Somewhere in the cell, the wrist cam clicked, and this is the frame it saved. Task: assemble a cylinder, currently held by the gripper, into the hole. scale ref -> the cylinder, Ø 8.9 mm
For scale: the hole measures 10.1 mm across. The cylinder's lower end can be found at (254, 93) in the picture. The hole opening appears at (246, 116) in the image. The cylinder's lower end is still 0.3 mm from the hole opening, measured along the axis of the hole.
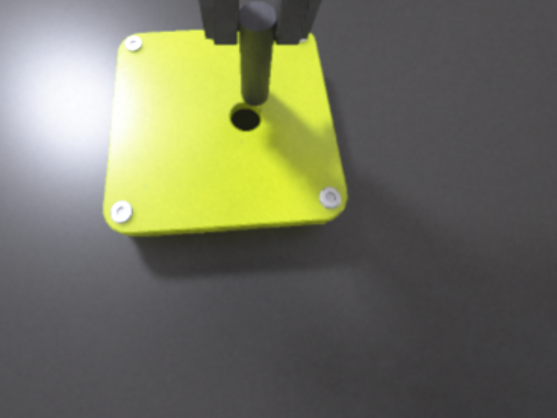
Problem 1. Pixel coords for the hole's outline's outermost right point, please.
(262, 117)

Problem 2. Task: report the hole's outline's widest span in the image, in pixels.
32

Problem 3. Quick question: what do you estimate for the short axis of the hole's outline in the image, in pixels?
30

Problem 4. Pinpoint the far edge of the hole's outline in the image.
(247, 101)

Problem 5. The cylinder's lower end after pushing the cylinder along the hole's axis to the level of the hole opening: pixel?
(254, 94)

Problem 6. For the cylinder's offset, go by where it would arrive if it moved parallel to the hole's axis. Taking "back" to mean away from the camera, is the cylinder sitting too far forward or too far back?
too far back

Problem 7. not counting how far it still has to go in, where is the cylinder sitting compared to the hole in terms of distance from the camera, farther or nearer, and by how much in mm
farther, 8.0 mm

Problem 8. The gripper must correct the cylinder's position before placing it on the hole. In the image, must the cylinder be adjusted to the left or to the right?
To the left
